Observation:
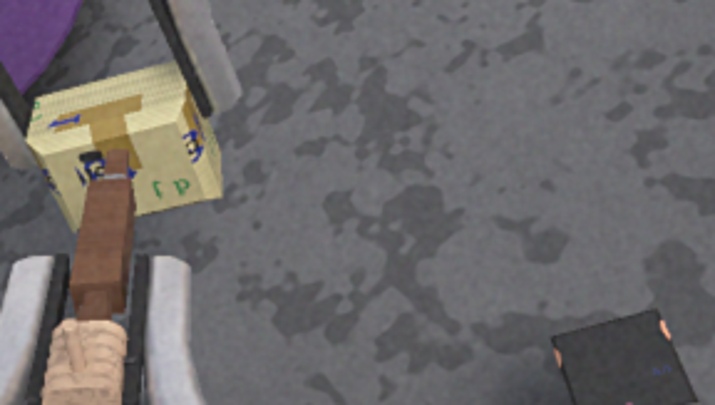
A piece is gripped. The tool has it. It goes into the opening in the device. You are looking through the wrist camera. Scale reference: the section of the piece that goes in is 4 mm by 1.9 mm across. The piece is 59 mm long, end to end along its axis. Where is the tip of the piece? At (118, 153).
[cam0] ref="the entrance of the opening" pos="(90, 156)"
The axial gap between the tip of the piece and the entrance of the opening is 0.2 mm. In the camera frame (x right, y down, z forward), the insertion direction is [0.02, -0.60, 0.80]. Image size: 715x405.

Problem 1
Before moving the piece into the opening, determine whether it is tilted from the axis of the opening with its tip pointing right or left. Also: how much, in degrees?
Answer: right, 1°

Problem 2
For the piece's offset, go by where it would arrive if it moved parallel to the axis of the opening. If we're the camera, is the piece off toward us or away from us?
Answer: toward us

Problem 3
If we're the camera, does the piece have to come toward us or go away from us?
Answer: away from us

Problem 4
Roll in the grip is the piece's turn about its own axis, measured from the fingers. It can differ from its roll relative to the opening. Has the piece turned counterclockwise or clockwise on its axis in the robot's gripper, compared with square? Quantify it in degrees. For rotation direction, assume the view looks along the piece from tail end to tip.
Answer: Can't tell exactly from this view: somewhere between 16° clockwise and 16° counterclockwise. I'd look again from closer, or from another side.

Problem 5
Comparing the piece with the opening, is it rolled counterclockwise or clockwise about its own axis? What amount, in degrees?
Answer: Can't tell exactly from this view: somewhere between 23° clockwise and 10° counterclockwise. I'd look again from closer, or from another side.

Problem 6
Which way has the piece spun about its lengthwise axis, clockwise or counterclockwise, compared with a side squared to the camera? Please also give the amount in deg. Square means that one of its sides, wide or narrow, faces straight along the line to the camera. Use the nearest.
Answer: Hard to tell from this view: probably between 4° clockwise and 29° counterclockwise. I'd look again from closer, or from another side.

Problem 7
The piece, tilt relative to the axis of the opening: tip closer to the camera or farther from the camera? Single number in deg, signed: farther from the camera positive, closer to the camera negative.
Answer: 4
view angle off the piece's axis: 32°
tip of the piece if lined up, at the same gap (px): (90, 157)
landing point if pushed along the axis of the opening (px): (118, 152)
